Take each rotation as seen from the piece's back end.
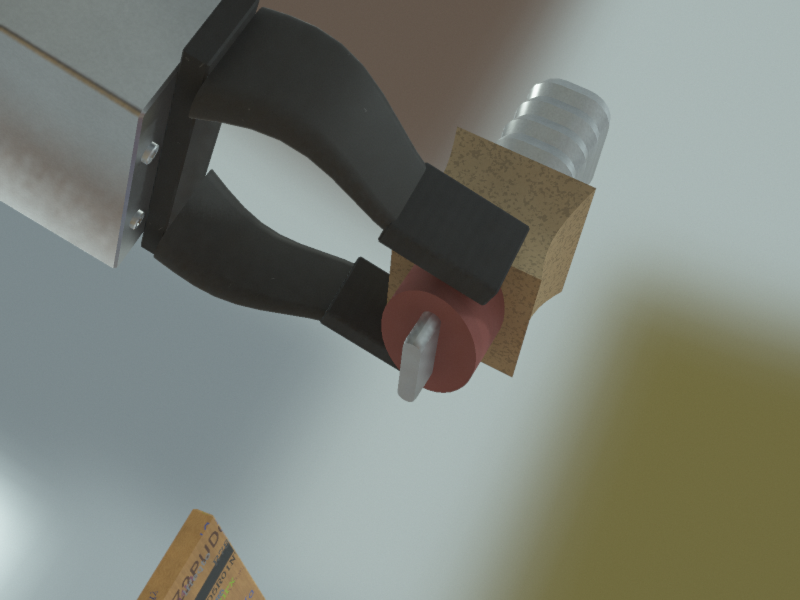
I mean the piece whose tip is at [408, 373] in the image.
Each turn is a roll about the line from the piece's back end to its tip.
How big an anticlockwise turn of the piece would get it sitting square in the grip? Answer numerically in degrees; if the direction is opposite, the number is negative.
+18
